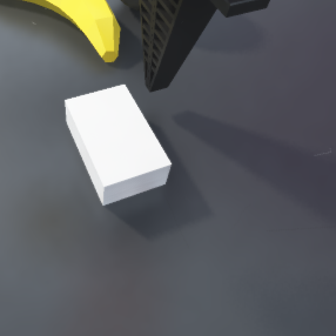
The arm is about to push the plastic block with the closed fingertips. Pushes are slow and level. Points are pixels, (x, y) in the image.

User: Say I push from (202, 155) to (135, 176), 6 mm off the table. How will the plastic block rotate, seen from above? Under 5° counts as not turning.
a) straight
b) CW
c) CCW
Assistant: b
